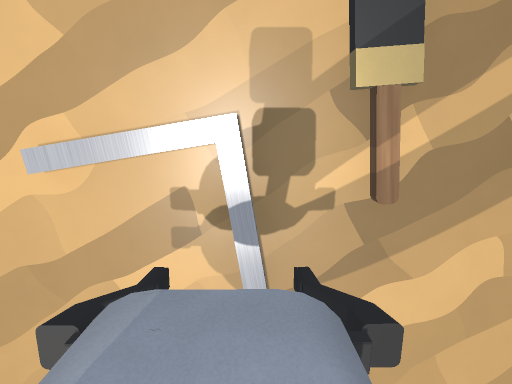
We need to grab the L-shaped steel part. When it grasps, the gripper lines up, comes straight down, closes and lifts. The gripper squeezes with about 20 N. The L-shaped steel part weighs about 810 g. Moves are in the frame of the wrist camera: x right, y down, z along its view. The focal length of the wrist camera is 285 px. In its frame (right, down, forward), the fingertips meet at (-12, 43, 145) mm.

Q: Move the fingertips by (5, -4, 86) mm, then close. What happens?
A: It swings in the fingers, since they grip too far from its center of mass.
